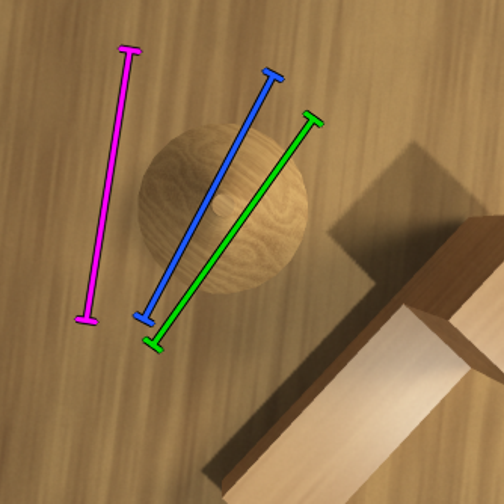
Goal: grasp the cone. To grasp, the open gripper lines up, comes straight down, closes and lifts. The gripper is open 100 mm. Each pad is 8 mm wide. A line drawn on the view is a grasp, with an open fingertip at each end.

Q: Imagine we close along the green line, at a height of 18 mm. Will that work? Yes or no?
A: No
